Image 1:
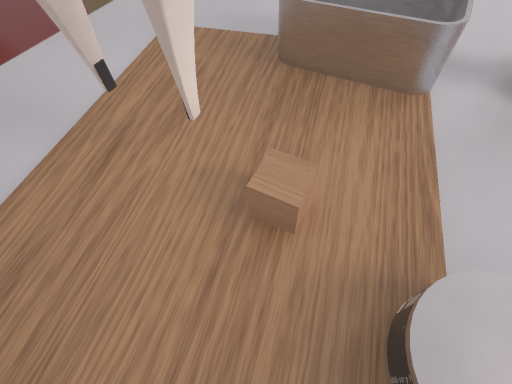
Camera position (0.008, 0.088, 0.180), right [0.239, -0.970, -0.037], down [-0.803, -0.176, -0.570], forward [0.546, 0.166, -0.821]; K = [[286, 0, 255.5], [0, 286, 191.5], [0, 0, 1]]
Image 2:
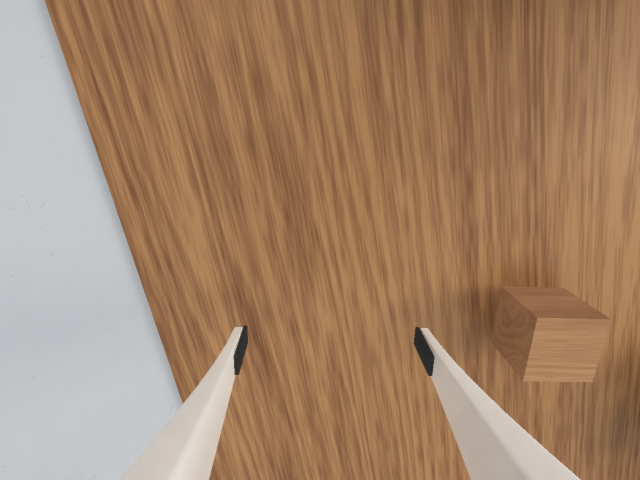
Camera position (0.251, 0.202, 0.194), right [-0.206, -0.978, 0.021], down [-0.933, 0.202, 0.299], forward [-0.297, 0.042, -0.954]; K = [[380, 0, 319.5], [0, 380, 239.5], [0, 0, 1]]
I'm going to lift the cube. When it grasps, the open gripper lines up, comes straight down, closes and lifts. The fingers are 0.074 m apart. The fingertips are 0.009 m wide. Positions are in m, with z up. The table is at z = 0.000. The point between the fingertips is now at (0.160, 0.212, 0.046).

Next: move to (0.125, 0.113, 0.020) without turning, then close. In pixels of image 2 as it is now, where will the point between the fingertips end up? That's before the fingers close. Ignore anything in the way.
(528, 329)

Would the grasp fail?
No.
